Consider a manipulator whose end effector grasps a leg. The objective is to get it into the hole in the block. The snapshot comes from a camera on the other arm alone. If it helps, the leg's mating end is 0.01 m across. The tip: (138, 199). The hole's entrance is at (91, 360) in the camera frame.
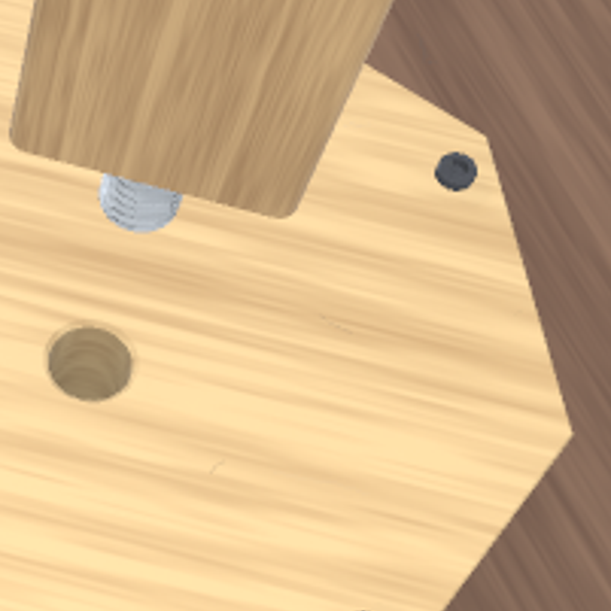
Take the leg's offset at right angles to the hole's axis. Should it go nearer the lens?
Yes
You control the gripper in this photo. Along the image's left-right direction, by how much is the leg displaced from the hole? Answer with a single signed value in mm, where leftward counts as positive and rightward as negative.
-0.7 mm
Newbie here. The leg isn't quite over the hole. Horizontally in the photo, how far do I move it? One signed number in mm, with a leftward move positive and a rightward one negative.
+0.7 mm
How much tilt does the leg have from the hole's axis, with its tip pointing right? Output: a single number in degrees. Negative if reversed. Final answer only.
-2
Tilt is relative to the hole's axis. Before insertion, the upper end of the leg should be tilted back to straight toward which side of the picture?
Left
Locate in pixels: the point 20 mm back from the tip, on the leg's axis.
(174, 88)
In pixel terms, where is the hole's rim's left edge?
(49, 350)
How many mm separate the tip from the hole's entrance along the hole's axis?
24.1 mm
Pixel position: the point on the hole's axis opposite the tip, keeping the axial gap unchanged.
(118, 252)
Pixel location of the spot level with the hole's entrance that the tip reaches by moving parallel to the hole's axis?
(109, 311)
